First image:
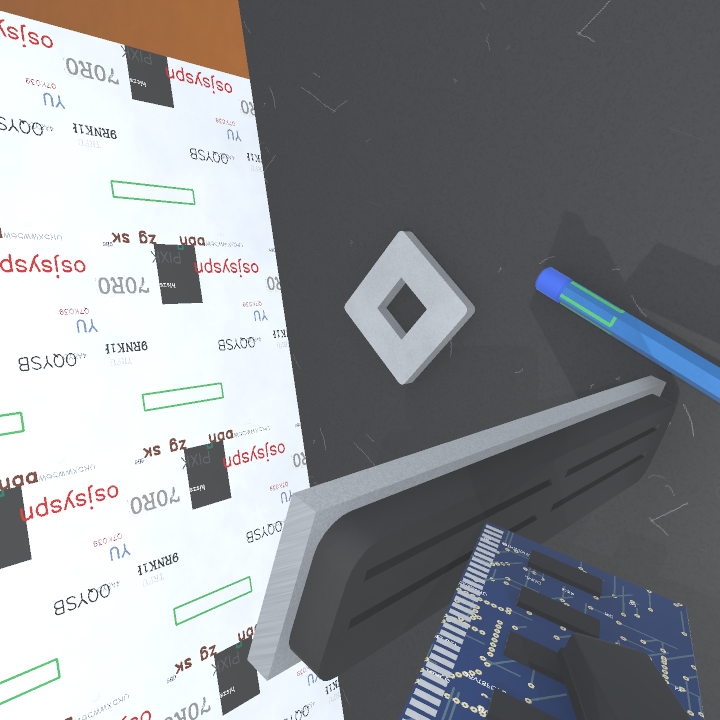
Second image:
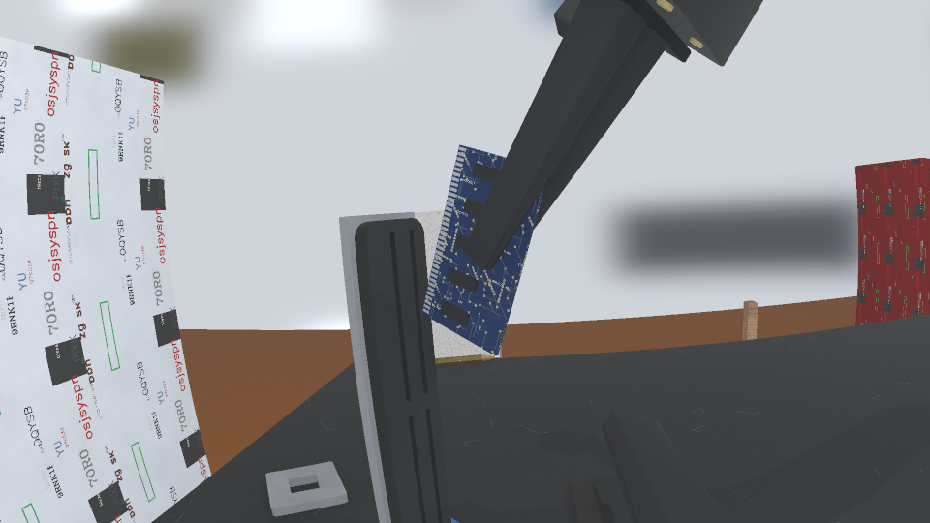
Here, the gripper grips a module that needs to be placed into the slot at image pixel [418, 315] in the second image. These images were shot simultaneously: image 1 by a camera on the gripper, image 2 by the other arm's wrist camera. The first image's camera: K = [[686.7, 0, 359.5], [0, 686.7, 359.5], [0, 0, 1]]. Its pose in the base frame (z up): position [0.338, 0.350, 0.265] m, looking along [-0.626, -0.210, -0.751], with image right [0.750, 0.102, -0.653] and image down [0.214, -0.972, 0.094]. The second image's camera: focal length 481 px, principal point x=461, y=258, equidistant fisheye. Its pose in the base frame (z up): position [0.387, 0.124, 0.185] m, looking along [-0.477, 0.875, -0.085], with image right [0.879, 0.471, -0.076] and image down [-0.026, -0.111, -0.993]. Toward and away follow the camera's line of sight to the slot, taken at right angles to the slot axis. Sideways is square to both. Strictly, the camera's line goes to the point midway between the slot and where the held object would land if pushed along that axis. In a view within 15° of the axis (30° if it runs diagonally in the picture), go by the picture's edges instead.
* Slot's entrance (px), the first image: x=477, y=518
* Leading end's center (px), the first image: x=443, y=618
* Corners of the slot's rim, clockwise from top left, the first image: x=369, y=569, x=554, y=476, x=551, y=484, x=365, y=580
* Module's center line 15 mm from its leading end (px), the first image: x=535, y=662
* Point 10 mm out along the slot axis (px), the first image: x=518, y=546
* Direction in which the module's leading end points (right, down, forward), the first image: [-0.90, -0.34, 0.27]
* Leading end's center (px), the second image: x=440, y=232
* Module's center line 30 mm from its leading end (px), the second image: x=500, y=258
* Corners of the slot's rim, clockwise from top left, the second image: x=409, y=231, x=413, y=231, x=428, y=392, x=424, y=393
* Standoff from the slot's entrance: 15 mm
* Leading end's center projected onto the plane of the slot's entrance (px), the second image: x=414, y=233
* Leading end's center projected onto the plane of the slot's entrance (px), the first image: x=374, y=563
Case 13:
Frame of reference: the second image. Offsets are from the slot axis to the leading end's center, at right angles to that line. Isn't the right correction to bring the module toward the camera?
No
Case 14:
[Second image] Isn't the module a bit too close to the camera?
Yes
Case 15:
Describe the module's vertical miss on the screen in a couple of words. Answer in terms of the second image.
Too far up
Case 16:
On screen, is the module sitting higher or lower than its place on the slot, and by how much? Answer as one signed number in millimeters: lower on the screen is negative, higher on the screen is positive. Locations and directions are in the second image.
+34 mm
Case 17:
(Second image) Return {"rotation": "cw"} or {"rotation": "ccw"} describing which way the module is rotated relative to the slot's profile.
{"rotation": "cw"}
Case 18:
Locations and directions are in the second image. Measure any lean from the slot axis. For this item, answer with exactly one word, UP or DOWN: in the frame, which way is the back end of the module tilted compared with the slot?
DOWN
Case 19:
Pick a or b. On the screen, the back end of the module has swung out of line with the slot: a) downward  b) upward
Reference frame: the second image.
a
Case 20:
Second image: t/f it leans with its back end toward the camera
false
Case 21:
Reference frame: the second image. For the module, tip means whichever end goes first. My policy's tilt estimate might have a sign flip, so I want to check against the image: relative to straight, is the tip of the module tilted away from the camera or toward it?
The tip is tilted toward the camera.
